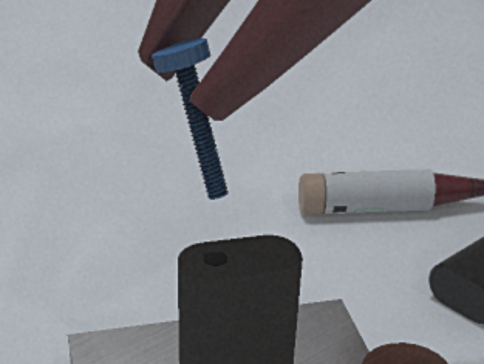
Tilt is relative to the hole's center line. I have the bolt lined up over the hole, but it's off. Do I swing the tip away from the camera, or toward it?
Away from the camera.

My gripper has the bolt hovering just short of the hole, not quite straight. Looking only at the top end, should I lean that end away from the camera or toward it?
Toward the camera.

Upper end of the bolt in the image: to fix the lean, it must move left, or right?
right

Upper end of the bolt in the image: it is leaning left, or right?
left
